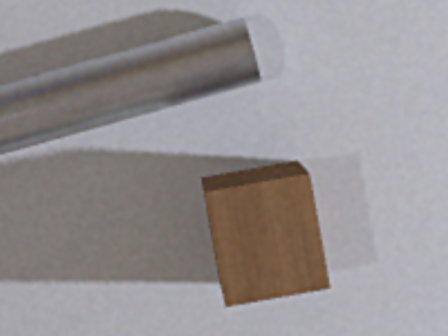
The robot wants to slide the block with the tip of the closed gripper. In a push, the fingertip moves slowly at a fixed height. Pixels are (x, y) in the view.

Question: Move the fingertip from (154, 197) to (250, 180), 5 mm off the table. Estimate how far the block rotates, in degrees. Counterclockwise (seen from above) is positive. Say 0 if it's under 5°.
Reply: -31
